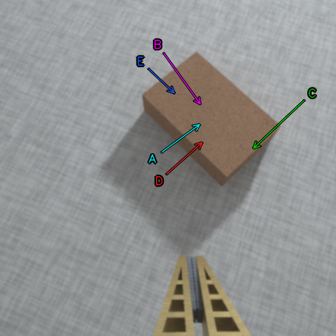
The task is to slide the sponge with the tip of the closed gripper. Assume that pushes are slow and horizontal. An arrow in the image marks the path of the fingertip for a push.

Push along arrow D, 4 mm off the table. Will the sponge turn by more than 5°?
Yes
